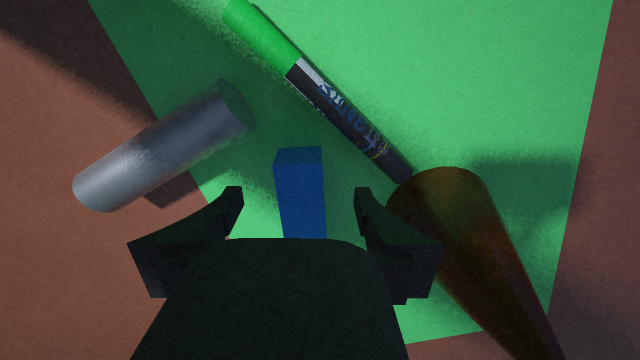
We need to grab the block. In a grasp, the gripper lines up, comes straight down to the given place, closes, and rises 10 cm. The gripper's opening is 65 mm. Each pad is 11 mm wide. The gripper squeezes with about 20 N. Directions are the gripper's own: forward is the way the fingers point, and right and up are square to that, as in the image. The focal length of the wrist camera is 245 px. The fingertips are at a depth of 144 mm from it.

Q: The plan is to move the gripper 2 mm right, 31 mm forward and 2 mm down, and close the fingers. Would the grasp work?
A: Yes.

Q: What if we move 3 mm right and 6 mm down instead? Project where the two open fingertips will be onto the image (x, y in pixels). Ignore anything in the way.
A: (249, 203) and (357, 204)

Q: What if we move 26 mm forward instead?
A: (253, 176) and (348, 177)
